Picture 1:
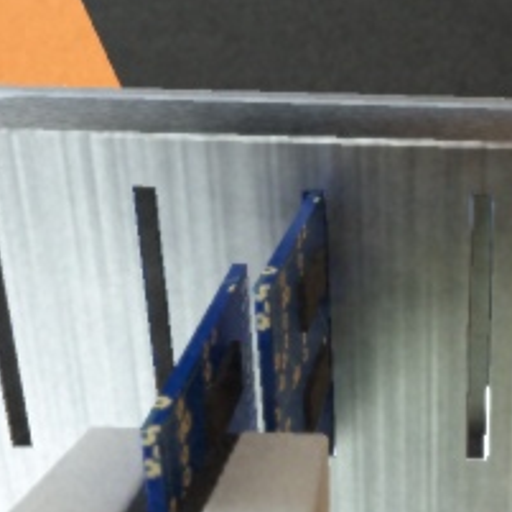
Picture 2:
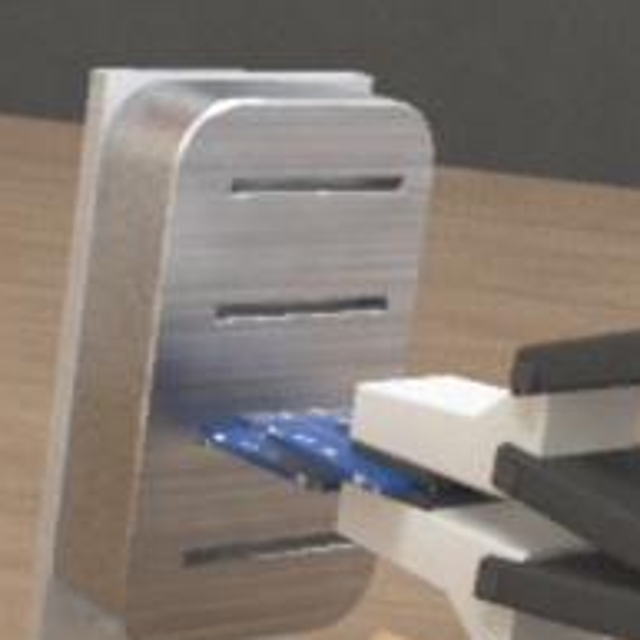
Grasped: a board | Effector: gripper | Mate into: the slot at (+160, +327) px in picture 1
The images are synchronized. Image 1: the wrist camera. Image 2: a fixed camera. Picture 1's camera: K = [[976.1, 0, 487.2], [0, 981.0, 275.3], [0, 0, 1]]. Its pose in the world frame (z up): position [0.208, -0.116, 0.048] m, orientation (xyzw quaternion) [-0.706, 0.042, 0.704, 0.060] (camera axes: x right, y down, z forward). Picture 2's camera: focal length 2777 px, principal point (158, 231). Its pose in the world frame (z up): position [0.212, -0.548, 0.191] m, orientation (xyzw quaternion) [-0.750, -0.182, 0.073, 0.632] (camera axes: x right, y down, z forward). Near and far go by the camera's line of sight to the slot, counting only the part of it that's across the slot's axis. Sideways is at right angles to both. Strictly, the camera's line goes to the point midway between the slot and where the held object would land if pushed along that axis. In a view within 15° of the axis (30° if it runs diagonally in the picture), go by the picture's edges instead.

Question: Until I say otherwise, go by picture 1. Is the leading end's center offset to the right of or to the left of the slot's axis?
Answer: Right
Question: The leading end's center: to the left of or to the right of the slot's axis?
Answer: Right
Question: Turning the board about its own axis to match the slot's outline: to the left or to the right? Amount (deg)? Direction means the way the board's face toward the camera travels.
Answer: 1° left
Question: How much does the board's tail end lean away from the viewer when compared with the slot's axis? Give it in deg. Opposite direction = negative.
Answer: 0
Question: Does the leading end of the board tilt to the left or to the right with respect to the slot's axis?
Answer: Left
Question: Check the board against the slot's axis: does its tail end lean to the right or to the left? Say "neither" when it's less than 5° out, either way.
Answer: neither
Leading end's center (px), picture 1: (250, 403)
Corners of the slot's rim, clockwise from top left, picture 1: (134, 188), (154, 188), (182, 451), (165, 450)
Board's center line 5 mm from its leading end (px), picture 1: (241, 425)
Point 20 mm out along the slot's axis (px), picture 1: (105, 400)
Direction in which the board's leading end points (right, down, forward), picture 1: [-0.02, -0.40, 0.92]
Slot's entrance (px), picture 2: (304, 308)
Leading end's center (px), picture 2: (323, 413)
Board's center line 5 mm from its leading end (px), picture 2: (342, 422)
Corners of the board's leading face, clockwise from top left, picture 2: (235, 413), (407, 403), (406, 412), (234, 423)
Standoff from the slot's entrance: 12.6 mm
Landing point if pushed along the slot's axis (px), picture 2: (274, 392)
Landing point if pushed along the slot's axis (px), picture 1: (271, 357)
